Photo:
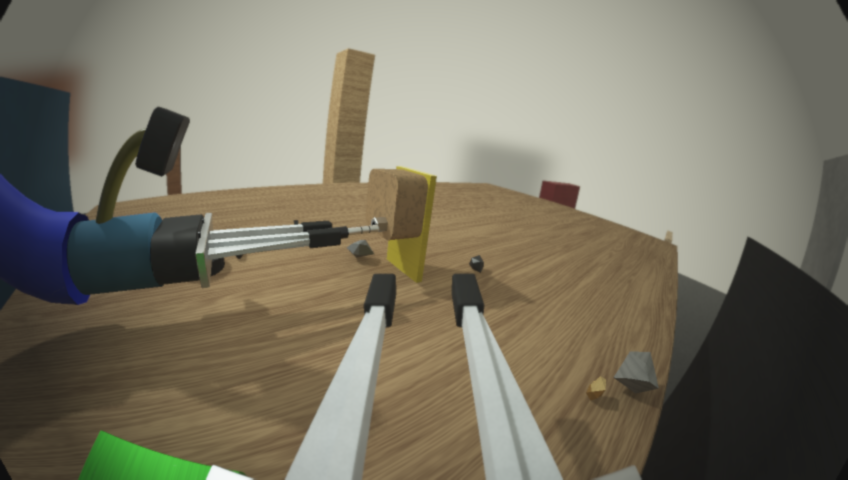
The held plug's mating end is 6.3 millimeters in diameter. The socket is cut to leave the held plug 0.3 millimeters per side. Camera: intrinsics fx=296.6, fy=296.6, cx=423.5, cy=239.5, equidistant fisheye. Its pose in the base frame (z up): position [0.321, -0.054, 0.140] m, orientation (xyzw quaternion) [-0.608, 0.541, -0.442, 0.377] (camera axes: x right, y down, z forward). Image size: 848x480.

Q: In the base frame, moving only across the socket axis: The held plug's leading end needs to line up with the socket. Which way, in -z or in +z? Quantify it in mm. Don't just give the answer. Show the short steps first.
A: Move down in the image ≈ -3.2 mm, along [-0.27, -0.20, -0.94]
Move away from the camera ≈ 8.9 mm, along [0.75, 0.57, -0.34]
z: -3.2 × -0.94 + 8.9 × -0.34 = 0.0 mm
Answer: 0.0 mm
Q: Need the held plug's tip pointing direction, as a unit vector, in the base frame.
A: [0.59, -0.81, 0.04]
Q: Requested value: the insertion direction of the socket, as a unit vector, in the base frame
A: [0.60, -0.80, 0.00]
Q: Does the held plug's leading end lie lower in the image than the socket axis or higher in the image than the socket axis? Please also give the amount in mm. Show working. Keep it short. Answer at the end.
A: Tip at (378, 228), socket at (373, 225)
Gap along the axis ≈ 0.3 mm
Pushed straight in, it lands at (378, 228)
Its miss has a component of 3.5 px down in the image
Scale that way ≈ 1.11 px/mm
Offset = 3.5 / 1.11 = 3.2 mm
Answer: lower, 3.2 mm
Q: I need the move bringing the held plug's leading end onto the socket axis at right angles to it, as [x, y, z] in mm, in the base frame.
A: [7.5, 5.7, 0.0]
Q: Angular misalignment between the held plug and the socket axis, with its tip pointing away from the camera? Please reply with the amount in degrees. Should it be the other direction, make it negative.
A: -2
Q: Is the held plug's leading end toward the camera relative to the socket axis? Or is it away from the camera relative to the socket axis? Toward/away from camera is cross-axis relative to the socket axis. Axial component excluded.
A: toward
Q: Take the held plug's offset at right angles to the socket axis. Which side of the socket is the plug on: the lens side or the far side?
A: the lens side
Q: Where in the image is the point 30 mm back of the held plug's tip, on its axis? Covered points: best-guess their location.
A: (346, 232)
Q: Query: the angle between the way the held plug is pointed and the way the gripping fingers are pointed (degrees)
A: 3 degrees
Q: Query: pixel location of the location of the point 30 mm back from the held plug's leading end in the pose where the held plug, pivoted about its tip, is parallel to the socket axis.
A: (346, 230)
